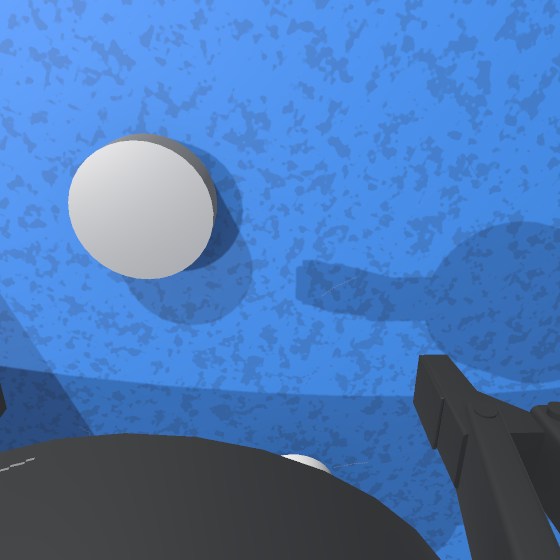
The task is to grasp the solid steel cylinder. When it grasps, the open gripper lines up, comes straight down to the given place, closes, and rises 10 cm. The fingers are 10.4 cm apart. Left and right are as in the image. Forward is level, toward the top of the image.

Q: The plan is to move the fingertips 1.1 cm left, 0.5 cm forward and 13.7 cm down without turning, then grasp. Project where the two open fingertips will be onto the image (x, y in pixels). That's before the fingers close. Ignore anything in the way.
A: (107, 209) and (320, 208)

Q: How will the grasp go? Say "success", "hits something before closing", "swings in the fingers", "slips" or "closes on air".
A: hits something before closing
